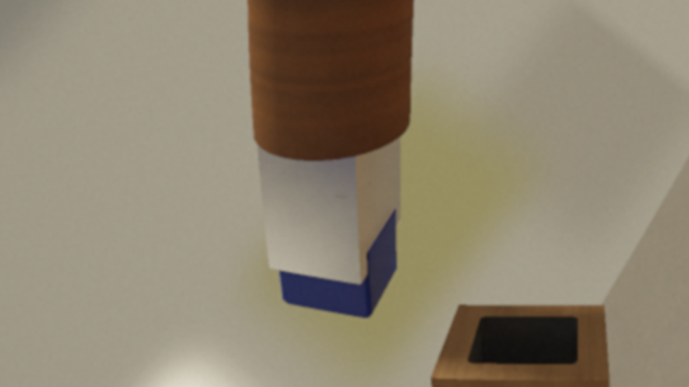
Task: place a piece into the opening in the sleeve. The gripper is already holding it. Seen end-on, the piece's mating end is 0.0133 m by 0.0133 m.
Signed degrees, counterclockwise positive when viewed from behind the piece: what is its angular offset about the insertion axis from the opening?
-3
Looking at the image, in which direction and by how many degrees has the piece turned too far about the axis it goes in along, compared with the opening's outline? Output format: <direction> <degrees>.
clockwise 3
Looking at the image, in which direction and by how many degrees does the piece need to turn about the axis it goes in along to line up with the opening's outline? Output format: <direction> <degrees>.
counterclockwise 3
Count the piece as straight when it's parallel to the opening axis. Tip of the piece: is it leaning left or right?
Left.
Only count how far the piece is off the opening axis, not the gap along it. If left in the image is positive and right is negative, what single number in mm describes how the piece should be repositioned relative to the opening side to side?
-24.4 mm
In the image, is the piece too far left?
Yes
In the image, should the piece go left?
No
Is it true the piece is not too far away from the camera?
No
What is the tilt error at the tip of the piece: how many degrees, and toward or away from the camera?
11° away from the camera
